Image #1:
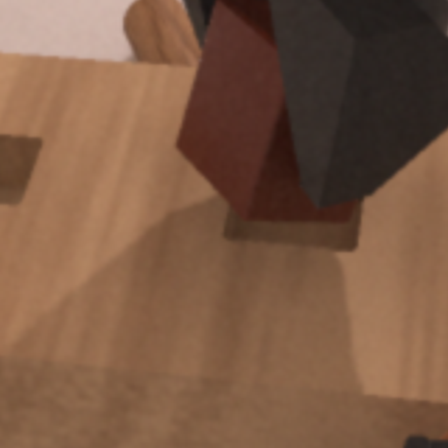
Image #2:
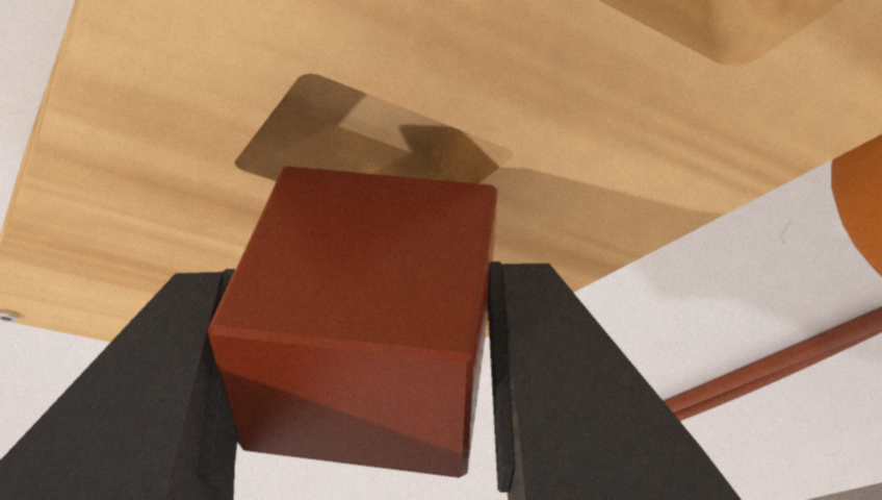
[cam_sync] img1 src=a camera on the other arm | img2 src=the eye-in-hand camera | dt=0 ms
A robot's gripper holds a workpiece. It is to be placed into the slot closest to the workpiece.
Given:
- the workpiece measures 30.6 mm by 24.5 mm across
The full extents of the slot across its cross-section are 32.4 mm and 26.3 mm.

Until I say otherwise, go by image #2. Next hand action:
Swing the workpiece's rear end 9 deg right and 20 deg away from the camera, pivoting on its leading end. Twist it 33 deg clockwise, as seen from its rear end. Move the workpiece 3.5 mm left and 9.5 mm toward the camera. Then guide it straight in.
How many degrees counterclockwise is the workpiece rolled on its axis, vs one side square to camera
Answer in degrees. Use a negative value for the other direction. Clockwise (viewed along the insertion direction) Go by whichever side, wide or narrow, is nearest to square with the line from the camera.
13
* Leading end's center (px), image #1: (260, 185)
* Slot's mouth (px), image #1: (297, 194)
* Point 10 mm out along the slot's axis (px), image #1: (300, 154)
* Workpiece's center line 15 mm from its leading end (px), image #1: (282, 114)
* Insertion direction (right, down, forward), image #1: [0.03, 0.68, 0.73]
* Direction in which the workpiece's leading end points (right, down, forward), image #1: [-0.25, 0.81, 0.53]
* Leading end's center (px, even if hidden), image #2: (391, 237)
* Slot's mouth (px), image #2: (371, 160)
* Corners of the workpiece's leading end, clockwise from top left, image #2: (287, 166), (492, 185), (485, 301), (304, 282)
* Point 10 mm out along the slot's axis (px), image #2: (367, 221)
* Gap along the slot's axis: 7.3 mm
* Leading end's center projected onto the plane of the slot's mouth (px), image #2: (393, 195)
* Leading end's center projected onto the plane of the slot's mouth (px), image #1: (259, 215)
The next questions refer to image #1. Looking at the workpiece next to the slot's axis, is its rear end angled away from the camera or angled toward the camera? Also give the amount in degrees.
Away, 16 deg
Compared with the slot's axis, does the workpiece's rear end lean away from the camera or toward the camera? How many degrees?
Away, 16 deg
